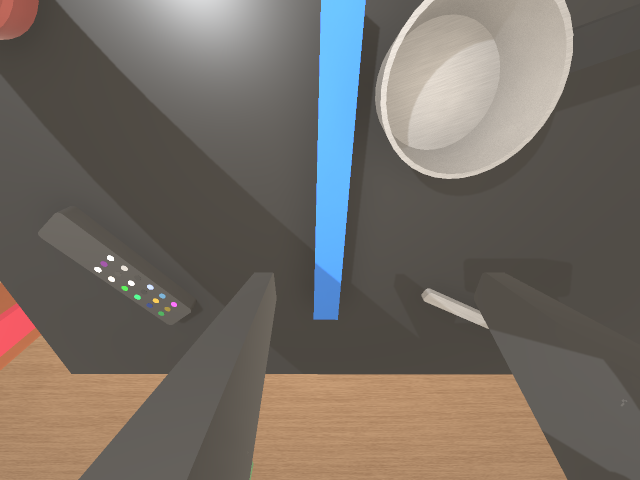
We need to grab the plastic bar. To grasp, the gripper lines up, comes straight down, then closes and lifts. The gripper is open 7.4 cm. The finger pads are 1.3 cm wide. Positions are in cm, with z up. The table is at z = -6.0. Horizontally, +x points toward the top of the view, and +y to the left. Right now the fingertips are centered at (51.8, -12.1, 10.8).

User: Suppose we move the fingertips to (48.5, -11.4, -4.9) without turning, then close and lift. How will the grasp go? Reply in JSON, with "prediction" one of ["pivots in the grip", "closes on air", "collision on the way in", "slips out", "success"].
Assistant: {"prediction": "success"}
